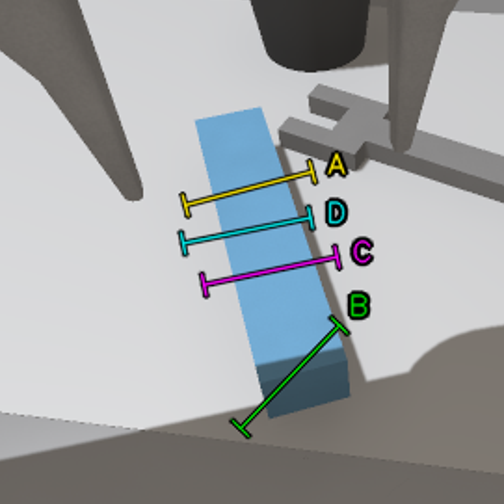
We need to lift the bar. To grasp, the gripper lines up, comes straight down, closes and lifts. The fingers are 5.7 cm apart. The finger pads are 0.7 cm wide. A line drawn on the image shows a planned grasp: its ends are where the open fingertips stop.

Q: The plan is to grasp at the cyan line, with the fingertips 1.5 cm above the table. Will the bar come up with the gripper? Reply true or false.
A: true
